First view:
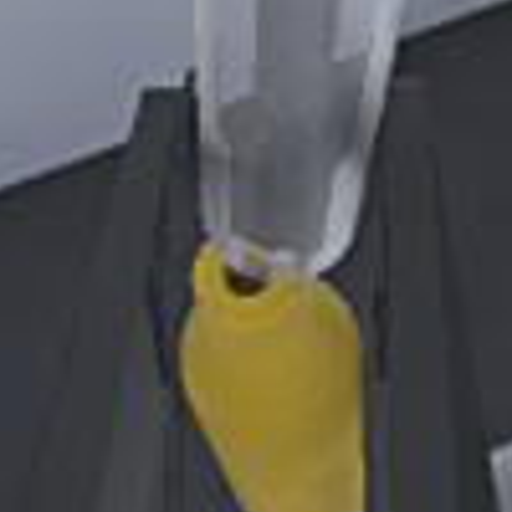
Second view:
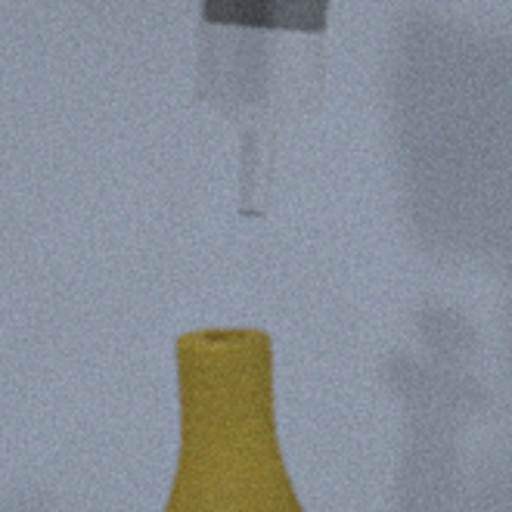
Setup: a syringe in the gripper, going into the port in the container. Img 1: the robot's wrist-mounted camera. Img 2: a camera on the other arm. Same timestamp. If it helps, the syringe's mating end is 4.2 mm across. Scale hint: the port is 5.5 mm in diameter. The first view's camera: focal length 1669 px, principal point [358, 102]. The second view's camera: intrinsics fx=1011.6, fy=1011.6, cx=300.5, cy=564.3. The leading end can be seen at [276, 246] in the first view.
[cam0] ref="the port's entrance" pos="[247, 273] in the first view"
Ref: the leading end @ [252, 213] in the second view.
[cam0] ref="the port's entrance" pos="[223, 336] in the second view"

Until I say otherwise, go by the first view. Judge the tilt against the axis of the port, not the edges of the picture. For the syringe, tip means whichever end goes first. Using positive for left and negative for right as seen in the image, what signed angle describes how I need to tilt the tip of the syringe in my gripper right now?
-5°
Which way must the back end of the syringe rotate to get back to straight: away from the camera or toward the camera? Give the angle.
Away from the camera, 4°
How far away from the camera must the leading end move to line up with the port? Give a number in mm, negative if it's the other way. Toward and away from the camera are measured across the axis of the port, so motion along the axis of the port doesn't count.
3.1
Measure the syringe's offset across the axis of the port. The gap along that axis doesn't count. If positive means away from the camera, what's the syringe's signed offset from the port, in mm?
-3.1 mm
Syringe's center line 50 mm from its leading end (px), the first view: [294, 42]
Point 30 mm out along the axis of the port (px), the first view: [217, 170]
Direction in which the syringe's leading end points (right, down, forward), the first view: [-0.07, 0.38, 0.92]
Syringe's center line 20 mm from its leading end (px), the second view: [264, 18]
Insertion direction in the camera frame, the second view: [0.02, 0.91, 0.42]
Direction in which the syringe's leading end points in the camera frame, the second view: [-0.08, 0.89, 0.45]
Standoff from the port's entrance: 14.5 mm
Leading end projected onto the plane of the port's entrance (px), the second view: [257, 338]
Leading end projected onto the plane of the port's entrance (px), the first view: [286, 291]
